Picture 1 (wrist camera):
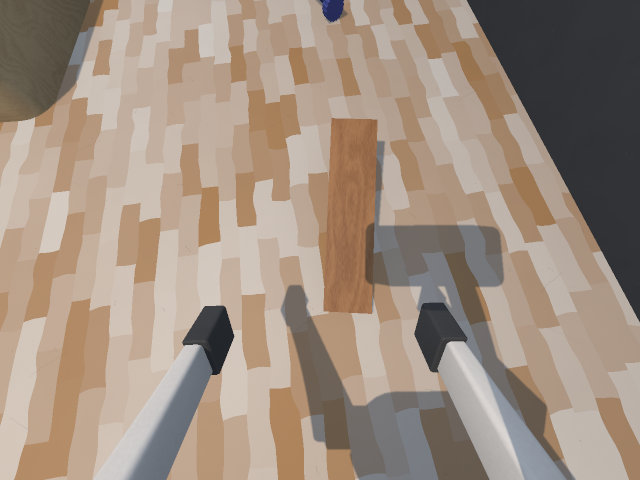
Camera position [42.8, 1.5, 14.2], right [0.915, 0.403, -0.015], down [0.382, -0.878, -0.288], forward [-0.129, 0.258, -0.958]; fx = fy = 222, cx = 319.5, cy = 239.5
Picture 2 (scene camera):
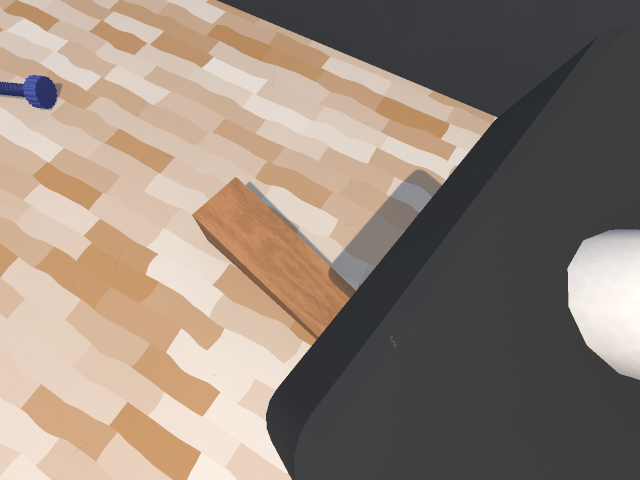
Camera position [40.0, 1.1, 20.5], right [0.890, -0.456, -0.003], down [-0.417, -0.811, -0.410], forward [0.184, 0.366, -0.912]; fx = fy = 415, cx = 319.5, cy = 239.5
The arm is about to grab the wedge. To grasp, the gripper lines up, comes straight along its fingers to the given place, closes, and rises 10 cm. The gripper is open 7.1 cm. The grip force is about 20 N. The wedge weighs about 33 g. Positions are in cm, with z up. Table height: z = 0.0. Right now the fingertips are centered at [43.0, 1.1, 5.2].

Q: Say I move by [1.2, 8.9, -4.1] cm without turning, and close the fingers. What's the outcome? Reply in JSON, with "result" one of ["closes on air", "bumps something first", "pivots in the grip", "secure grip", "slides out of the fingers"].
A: {"result": "bumps something first"}

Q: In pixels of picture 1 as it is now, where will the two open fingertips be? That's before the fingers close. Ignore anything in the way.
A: [340, 194] and [449, 191]

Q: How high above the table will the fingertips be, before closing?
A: 1.0 cm
